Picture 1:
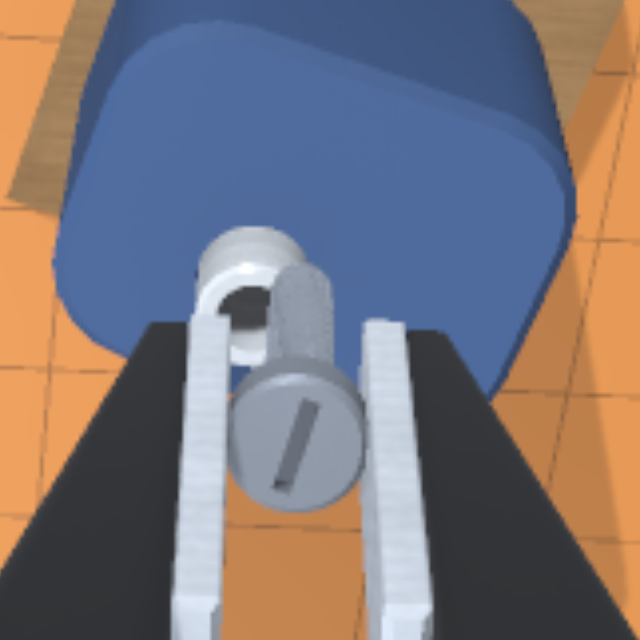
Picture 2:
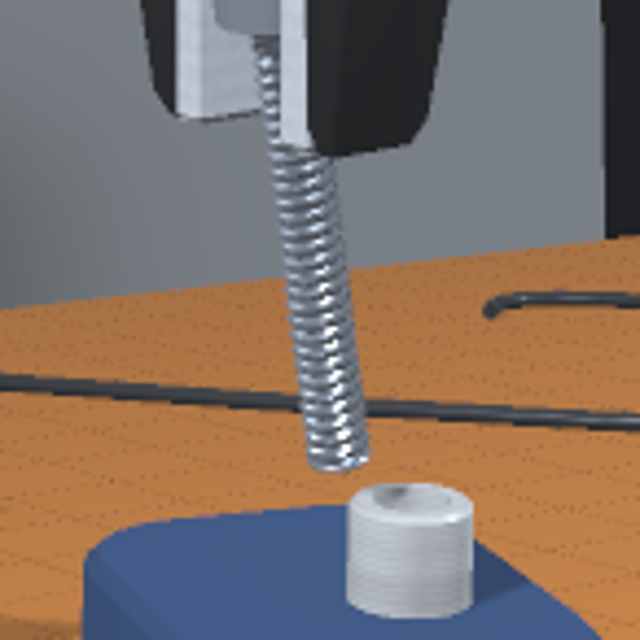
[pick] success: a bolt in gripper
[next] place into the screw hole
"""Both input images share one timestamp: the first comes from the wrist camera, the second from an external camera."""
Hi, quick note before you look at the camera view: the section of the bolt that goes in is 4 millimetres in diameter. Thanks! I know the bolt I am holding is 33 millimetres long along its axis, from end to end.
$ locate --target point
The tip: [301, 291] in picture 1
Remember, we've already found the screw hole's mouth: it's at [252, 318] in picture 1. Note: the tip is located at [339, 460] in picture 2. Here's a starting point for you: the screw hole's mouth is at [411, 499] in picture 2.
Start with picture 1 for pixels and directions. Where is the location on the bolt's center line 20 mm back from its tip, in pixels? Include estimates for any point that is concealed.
[298, 379]
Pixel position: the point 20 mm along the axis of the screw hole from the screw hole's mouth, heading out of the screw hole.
[249, 473]
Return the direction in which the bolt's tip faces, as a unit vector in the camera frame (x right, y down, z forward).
[0.06, -0.30, 0.95]
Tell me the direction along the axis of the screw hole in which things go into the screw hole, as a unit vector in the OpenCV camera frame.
[0.04, -0.49, 0.87]
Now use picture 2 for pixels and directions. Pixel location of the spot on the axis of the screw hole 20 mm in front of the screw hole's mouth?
[421, 174]
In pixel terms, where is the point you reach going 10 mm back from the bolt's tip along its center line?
[319, 308]
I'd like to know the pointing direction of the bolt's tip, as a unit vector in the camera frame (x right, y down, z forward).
[0.14, 0.94, 0.32]
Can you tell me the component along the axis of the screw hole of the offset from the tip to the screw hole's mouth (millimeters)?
2.2
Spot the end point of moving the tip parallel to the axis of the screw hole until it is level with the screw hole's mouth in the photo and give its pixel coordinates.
[338, 495]
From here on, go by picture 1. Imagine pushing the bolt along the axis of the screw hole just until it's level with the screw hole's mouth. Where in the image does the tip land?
[301, 276]
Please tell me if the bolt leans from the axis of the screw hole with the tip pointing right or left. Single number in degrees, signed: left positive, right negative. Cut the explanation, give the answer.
-1
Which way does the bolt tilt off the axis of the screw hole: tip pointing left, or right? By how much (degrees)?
1 deg right
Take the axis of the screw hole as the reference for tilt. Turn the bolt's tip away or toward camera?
toward
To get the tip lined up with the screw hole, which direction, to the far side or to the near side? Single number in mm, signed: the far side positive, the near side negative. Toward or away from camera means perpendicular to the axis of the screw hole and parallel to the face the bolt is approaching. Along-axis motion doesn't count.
3.1
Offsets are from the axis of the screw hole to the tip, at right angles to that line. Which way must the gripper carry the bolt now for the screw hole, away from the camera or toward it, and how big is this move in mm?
Away from the camera, 3.1 mm.
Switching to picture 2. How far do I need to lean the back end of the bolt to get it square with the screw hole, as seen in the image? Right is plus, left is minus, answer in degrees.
8°
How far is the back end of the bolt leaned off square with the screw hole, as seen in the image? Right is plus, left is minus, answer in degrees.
-8°
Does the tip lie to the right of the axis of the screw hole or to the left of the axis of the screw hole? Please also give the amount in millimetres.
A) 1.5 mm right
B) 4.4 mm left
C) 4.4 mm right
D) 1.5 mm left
B
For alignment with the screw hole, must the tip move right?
Yes
